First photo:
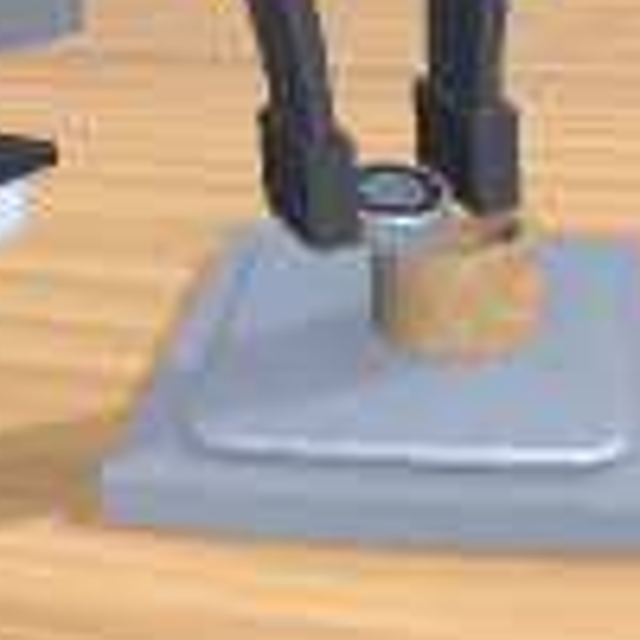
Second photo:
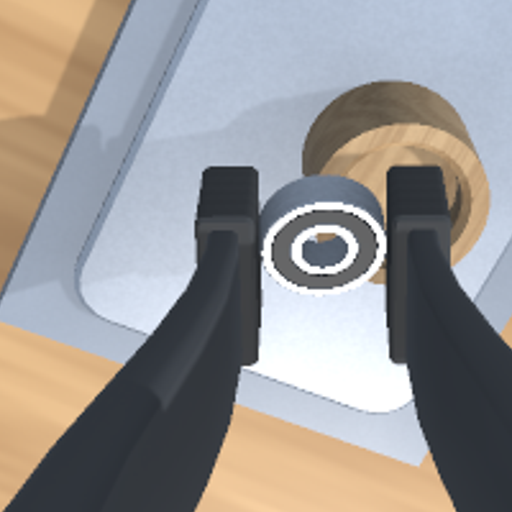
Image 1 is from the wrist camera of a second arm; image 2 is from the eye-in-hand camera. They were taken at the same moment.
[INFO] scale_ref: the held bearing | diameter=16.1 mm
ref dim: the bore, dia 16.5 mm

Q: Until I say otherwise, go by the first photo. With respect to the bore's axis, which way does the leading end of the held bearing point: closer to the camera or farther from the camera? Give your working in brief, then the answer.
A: If it were straight, the held bearing would be seen about 70° from end-on
It's seen about 58° from end-on
Its back end leans 70 - 58 = 12° closer to the camera, so its leading end points farther from the camera
Final answer: Farther
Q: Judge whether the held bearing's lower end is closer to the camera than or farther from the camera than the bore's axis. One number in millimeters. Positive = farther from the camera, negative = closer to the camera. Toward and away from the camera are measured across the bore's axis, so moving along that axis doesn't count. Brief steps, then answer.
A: The first photo: leading end at (388, 221), bore at (457, 227)
The second photo: leading end at (321, 223), bore at (400, 206)
Let g be the gap along the axis, d the offset away from the first photo's camera, and s the offset to the right in the first photo
s ≈ -9.5 mm
In the first photo it looks 0.6 mm out along the axis: 0.94 g + 0.34 d + 0.01 s = 0.6
In the second photo it looks -0.9 mm out along the axis: 0.47 g - 0.68 d + 0.56 s = -0.9
Solving: g = 2.5 mm, d = -4.8 mm
Final answer: -4.8
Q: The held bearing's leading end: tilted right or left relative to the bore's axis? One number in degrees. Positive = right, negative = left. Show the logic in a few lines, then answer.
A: Leading end at (388, 221)
10 mm back along its center line: (396, 157)
If it were straight, that would be at (390, 151)
The difference has a component of 6.3 px right
At about 7.5 px/mm, that's 6.3 / 7.5 = 0.8 mm
Its back end leans asin(0.8 / 10) = 5° that way, so its leading end points left
Final answer: -5
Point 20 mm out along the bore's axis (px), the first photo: (461, 88)
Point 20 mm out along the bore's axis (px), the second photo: (424, 283)
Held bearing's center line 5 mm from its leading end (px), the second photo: (324, 249)
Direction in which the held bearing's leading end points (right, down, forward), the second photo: [-0.09, -0.65, 0.76]
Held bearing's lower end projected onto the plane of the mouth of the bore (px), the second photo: (319, 214)
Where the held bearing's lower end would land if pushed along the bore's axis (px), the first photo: (388, 237)
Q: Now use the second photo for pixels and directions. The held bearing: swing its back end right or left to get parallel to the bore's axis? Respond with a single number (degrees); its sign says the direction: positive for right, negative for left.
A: 3
